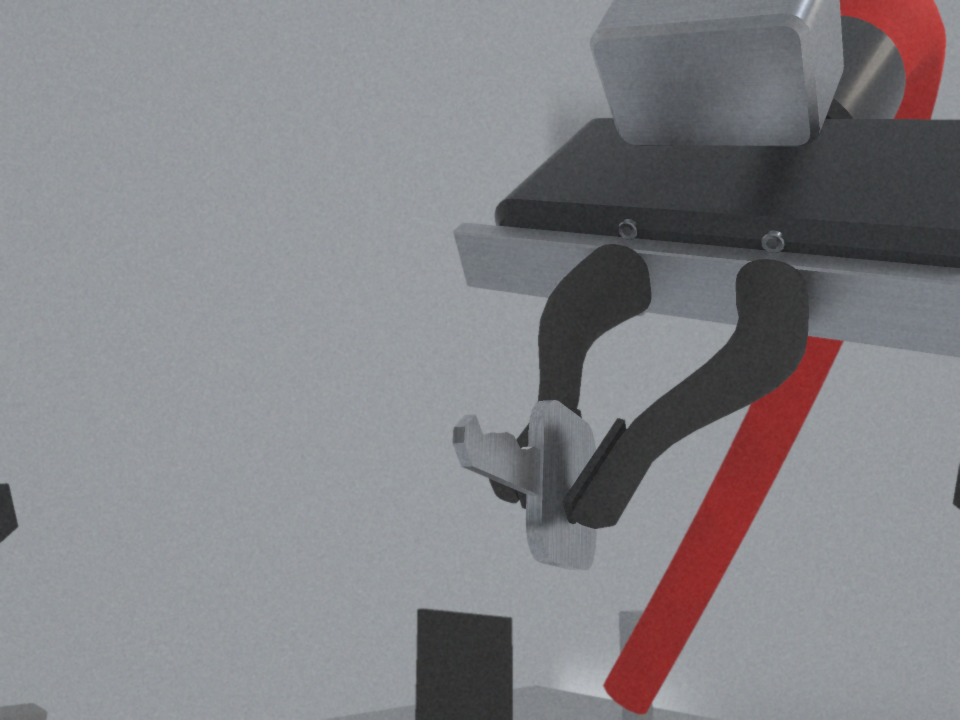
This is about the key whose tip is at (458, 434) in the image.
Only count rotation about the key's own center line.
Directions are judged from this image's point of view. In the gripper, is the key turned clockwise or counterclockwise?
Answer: Counterclockwise

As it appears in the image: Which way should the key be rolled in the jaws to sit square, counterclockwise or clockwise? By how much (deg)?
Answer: Clockwise, 17°
